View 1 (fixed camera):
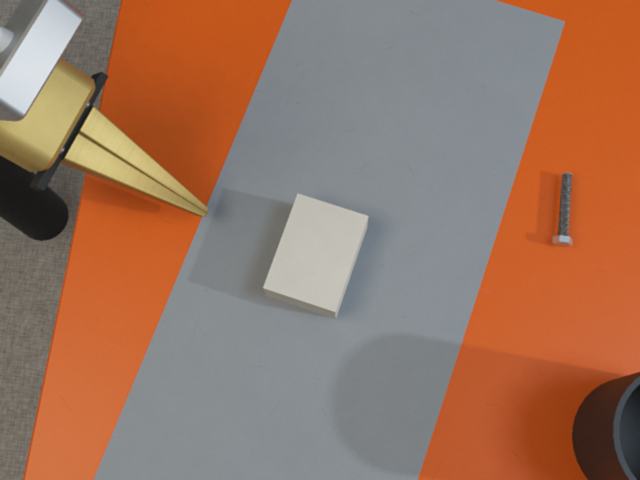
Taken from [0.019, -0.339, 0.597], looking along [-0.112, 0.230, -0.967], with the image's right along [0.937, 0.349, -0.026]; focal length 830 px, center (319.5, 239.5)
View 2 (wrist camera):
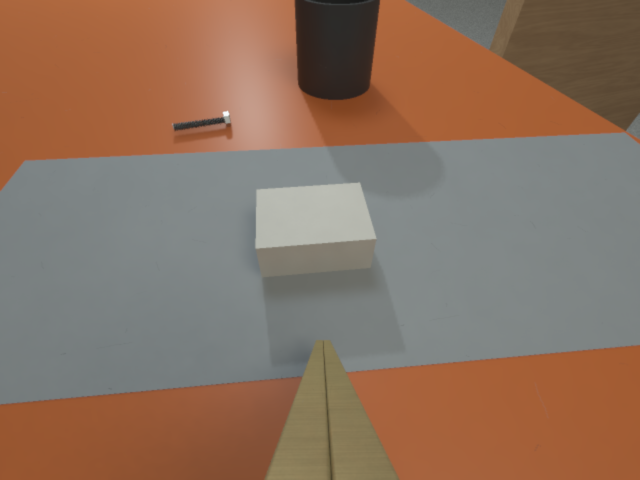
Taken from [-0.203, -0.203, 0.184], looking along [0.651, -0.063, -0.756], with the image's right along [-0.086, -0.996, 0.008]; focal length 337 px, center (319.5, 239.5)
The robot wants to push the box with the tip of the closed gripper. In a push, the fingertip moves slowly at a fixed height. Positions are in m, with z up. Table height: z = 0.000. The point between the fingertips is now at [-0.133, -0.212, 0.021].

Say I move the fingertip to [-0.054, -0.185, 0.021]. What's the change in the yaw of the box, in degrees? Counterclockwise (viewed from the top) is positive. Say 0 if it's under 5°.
-24

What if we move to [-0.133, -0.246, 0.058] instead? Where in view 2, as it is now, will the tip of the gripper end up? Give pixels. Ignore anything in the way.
[403, 304]

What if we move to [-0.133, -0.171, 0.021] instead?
[239, 353]
